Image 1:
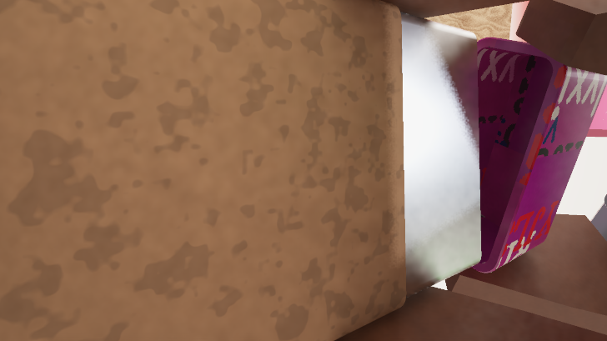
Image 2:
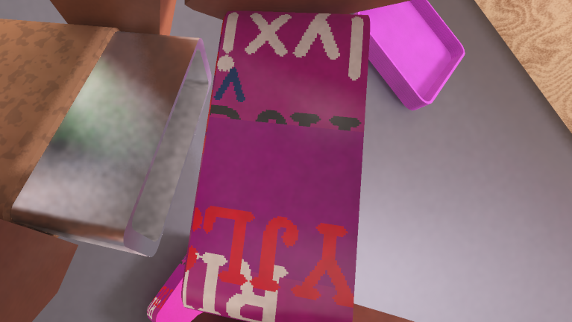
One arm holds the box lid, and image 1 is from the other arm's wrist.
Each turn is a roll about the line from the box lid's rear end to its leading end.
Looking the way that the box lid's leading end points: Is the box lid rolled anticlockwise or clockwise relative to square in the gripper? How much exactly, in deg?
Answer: 10 deg clockwise
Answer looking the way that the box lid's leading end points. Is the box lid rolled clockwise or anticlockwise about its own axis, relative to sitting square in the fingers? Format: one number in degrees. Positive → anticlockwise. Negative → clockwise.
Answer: -10
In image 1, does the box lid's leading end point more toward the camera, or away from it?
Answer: Toward
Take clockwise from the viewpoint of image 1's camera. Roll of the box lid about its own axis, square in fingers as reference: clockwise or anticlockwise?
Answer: Anticlockwise
